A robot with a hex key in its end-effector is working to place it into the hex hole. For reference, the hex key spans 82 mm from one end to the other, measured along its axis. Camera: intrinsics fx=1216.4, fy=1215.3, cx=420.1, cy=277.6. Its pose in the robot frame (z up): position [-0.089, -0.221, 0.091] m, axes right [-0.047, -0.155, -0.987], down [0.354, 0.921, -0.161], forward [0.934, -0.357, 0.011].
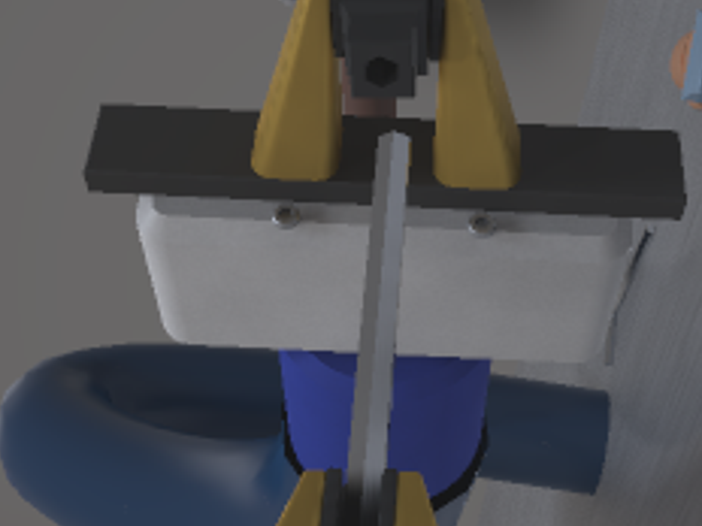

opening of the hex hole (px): [381, 72]
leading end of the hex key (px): [394, 141]
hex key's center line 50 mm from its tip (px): [365, 485]
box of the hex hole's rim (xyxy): [364, 57, 398, 86]
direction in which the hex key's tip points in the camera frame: [0.05, -0.83, 0.56]
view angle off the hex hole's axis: 36°
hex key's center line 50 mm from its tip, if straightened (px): [366, 442]
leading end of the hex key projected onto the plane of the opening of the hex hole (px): [401, 70]
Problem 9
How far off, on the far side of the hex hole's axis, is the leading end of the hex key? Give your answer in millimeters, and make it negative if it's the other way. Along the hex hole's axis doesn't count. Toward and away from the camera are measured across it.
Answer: -0.7
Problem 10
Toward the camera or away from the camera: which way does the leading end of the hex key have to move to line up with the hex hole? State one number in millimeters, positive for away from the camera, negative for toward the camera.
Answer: 0.7
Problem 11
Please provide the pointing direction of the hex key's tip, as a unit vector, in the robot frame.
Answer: [0.23, -0.97, 0.09]
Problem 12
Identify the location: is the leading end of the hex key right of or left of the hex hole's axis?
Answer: right
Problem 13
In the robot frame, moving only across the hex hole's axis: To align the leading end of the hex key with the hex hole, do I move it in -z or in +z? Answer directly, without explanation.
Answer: +z
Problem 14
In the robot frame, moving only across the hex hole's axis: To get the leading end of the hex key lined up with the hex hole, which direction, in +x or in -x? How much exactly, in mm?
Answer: +x, 0.5 mm
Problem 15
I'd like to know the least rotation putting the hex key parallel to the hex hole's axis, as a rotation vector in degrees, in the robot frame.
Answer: [0, 1, 10]
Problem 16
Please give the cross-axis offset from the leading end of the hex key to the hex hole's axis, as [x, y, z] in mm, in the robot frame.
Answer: [0.5, 0.5, 2.8]
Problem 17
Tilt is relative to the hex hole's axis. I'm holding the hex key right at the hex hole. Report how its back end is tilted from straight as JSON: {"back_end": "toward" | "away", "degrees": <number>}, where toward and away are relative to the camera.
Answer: {"back_end": "away", "degrees": 10}
